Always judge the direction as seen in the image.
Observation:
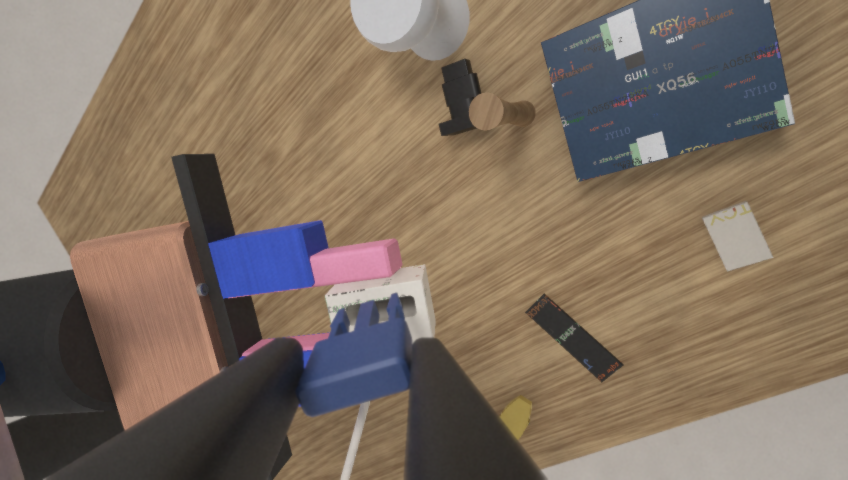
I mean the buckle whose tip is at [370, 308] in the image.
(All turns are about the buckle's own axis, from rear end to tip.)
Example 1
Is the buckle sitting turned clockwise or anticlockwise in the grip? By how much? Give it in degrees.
16.9° anticlockwise
